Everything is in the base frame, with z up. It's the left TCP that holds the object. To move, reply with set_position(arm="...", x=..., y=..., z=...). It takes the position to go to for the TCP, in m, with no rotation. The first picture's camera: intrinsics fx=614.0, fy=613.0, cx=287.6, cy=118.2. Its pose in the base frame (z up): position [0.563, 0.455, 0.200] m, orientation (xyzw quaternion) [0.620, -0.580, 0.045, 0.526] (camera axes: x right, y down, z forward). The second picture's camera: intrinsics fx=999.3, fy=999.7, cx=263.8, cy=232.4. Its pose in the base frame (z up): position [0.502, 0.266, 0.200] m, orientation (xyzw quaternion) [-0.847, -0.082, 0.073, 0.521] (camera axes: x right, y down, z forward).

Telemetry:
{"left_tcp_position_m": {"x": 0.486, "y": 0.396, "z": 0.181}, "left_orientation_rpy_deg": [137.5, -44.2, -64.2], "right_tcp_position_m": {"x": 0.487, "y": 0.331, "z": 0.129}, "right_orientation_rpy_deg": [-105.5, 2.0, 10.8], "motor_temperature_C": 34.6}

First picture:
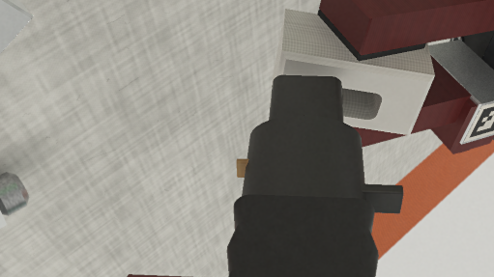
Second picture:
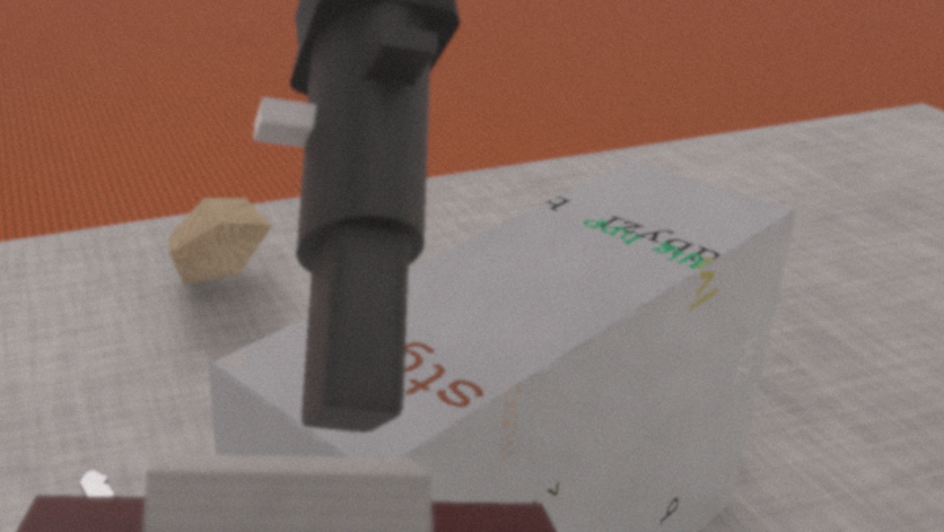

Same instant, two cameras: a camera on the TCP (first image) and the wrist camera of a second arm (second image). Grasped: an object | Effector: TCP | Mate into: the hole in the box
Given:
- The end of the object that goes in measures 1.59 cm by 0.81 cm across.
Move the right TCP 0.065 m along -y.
set_position(arm="right", x=0.487, y=0.266, z=0.129)
